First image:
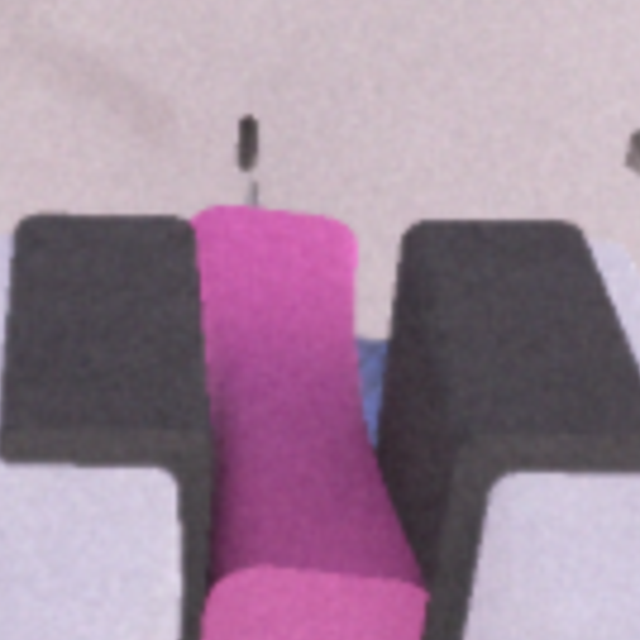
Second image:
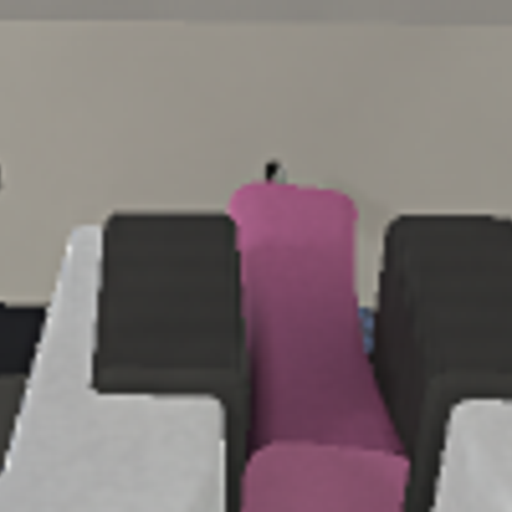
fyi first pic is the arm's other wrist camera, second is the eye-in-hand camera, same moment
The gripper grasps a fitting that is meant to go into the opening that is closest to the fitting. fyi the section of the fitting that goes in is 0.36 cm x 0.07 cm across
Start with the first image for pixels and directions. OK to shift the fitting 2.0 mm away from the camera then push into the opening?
No. That move goes the wrong way. Twist the fitting 8° counterclockwise, as seen from its tail end. Move the fitting 2.0 mm towards the camera. Then push it straight in.

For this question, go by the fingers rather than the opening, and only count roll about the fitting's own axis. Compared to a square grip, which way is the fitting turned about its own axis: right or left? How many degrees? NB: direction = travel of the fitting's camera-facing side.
Right, 8°
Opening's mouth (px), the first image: [247, 144]
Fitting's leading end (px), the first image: [248, 202]
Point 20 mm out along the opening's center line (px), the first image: [275, 354]
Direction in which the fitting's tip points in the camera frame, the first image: [0.01, -0.53, 0.85]
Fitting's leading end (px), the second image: [277, 182]
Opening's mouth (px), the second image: [272, 182]
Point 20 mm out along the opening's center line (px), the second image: [292, 334]
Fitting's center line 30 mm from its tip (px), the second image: [312, 450]
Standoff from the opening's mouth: 3.3 mm
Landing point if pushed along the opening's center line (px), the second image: [274, 161]
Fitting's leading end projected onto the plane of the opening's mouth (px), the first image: [245, 173]

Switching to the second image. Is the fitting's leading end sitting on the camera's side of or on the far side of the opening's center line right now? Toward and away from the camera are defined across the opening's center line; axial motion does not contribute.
Camera's side

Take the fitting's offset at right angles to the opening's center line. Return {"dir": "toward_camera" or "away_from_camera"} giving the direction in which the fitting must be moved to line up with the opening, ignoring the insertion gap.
{"dir": "away_from_camera"}
